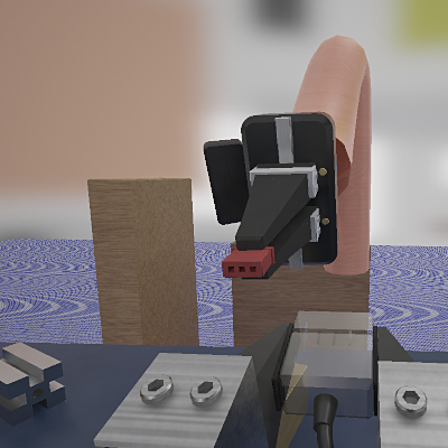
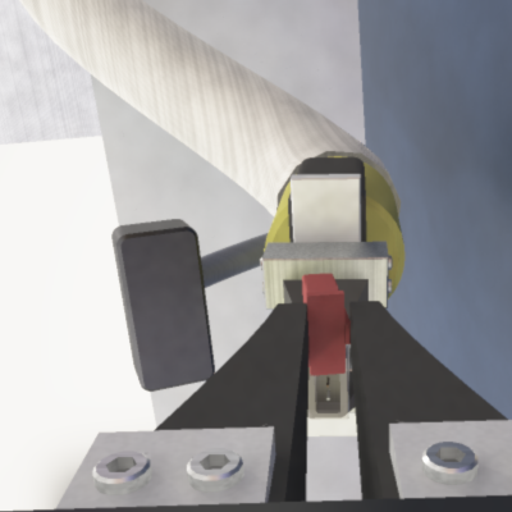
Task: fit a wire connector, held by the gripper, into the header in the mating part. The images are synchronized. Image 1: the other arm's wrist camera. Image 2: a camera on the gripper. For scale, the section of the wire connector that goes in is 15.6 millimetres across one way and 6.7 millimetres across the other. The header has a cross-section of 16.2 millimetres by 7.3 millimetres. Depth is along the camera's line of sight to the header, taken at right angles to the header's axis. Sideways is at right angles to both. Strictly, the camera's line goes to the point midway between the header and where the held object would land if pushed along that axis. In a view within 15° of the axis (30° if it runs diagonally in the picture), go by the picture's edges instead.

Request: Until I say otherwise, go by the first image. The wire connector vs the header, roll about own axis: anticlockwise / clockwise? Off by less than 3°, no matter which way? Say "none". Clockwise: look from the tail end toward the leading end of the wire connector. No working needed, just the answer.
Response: none

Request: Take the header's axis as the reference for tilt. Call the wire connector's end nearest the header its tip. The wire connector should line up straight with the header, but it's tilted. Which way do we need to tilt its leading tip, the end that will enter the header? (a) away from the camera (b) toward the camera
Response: a

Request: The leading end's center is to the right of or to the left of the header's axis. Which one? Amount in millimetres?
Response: Left, 35.1 mm

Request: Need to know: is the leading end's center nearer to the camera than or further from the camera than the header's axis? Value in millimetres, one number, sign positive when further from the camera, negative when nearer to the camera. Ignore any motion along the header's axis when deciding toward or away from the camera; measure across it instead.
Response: +16.0

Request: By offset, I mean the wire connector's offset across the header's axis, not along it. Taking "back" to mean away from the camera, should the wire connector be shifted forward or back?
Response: forward

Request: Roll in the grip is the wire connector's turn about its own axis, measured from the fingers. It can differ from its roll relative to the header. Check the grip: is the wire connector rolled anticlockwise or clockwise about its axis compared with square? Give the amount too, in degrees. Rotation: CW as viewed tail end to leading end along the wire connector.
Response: 0°
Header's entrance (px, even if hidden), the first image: (335, 328)
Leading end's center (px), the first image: (242, 269)
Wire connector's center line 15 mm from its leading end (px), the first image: (253, 256)
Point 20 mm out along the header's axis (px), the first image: (341, 288)
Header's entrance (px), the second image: (327, 388)
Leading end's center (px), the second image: (318, 307)
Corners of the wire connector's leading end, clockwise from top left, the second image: (302, 274), (333, 272), (334, 339), (305, 341)
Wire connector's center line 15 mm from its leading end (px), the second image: (326, 333)
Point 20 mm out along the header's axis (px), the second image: (324, 427)
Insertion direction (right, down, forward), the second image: [0.02, -0.43, 0.90]
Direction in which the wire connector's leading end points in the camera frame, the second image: [-0.13, -0.39, 0.91]
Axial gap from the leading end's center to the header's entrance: 31.7 mm
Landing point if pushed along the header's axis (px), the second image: (324, 259)
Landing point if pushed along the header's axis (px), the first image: (205, 325)

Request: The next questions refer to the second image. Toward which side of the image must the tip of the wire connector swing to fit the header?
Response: Right

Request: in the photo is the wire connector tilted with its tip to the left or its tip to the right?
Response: left
